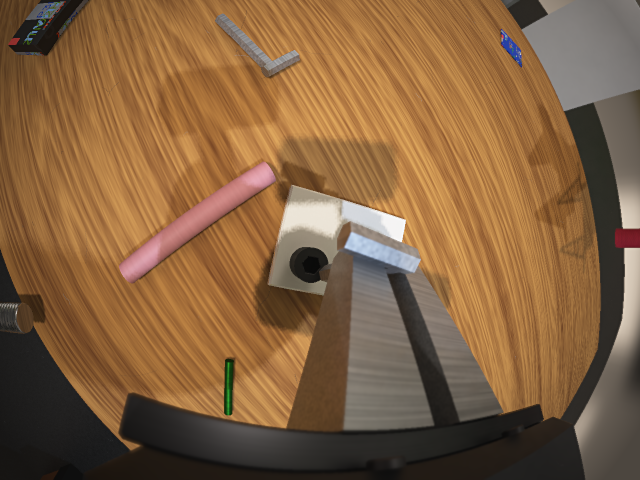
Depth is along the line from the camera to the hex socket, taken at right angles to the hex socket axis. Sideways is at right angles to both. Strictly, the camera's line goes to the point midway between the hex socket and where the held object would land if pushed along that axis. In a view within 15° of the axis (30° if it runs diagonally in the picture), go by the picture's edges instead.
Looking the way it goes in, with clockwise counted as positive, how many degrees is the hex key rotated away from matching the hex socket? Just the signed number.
+5.6
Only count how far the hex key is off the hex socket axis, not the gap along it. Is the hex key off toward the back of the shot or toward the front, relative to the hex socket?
Toward the back
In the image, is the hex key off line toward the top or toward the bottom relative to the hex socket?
Toward the bottom
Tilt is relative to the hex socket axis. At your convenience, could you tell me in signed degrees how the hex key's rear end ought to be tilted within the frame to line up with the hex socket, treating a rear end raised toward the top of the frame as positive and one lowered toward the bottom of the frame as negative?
-12.8°
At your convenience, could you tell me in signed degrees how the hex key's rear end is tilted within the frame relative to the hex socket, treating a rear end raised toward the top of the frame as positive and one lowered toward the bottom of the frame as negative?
+12.8°
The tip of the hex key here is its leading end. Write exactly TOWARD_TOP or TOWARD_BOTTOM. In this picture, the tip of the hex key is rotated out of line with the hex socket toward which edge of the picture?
TOWARD_BOTTOM
